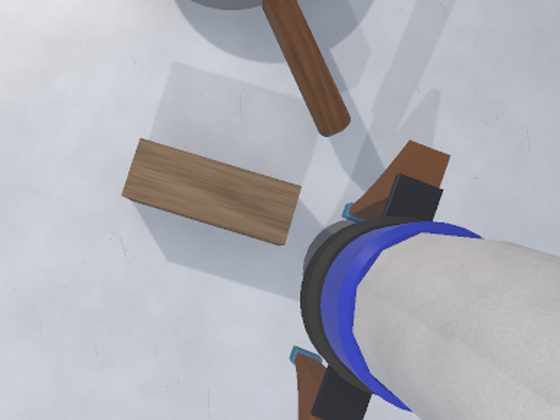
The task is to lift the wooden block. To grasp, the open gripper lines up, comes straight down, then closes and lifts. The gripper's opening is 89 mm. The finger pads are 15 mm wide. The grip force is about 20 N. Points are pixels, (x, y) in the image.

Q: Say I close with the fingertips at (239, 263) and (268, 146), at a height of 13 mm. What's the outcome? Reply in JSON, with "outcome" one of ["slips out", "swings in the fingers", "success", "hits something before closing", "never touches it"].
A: {"outcome": "success"}
